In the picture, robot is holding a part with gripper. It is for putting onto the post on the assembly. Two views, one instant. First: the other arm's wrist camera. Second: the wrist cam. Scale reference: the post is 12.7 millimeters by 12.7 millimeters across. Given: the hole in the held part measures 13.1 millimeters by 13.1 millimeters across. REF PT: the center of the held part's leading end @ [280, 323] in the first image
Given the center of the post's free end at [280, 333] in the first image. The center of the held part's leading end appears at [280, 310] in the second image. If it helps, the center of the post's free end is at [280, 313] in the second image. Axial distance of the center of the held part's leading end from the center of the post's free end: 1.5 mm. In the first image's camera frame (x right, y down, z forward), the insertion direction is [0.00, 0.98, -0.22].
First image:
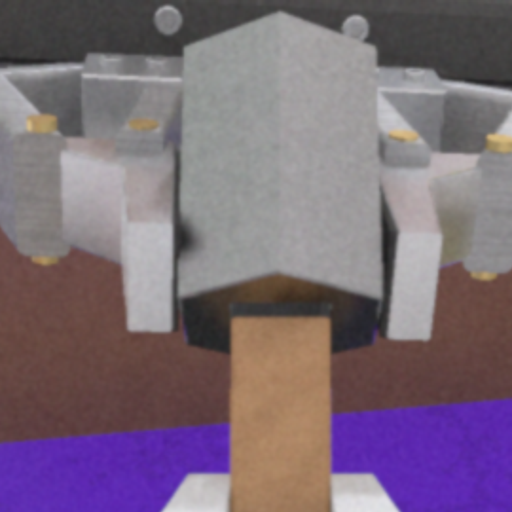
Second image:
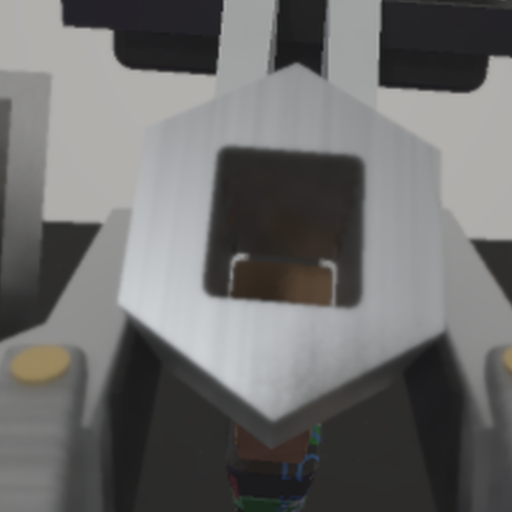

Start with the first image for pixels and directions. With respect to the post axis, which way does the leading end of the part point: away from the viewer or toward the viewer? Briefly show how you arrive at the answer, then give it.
Leading end at [280, 323]
30 mm back along its center line: [280, 127]
If it were straight, that would be at [280, 116]
The difference has a component of 9.5 px away from the viewer
At about 3.45 px/mm, that's 9.5 / 3.45 = 2.8 mm
Its rear end leans asin(2.8 / 30) = 5° that way, so its leading end points toward the viewer
=> Toward
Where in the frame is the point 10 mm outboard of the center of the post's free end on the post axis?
[280, 262]
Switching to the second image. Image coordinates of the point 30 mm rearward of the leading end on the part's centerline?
[284, 247]
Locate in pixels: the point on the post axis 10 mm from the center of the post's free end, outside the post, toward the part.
[281, 288]
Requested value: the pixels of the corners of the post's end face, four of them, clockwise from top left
[234, 259], [333, 267], [329, 372], [223, 363]
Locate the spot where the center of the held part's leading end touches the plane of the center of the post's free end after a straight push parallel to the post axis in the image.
[280, 314]
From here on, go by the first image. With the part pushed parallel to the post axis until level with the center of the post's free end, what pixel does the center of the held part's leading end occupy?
[280, 333]
